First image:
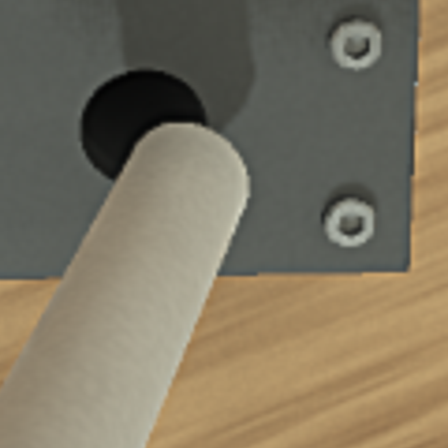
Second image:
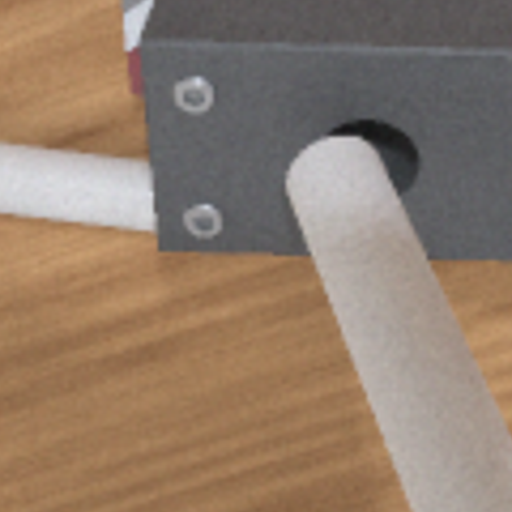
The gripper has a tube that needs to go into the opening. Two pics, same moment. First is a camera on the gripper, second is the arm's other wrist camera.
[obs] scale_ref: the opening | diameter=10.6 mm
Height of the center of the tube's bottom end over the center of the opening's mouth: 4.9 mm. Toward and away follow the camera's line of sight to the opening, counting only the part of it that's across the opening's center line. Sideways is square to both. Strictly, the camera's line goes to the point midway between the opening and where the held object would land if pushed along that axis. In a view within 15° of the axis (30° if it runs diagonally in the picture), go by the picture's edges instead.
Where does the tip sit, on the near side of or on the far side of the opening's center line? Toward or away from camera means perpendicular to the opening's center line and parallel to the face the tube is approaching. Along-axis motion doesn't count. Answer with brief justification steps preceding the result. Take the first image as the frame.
The first image: tip at (188, 178), opening at (143, 128)
The second image: tip at (333, 175), opening at (368, 161)
Let g be the gap along the axis, d the offset away from the first image's camera, and s the offset to the right in the first image
s ≈ 2.1 mm
In the first image it looks 4.7 mm out along the axis: 0.45 g + 0.89 d - 0.01 s = 4.7
In the second image it looks 1.8 mm out along the axis: 0.62 g - 0.7 d + 0.35 s = 1.8
Solving: g = 4.9 mm, d = 2.8 mm
So: far side

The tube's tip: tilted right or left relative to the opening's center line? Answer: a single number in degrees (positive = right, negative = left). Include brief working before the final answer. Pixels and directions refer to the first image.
Tip at (188, 178)
30 mm back along its center line: (94, 371)
If it were straight, that would be at (268, 390)
The difference has a component of 157.8 px left
At about 15.12 px/mm, that's 157.8 / 15.12 = 10.4 mm
Its tail end leans asin(10.4 / 30) = 20° that way, so its tip points right
So: +20
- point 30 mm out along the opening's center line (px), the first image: (210, 322)
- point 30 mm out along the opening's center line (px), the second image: (334, 378)
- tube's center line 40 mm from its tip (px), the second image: (464, 477)
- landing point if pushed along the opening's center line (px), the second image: (339, 144)
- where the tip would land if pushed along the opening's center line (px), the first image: (178, 150)
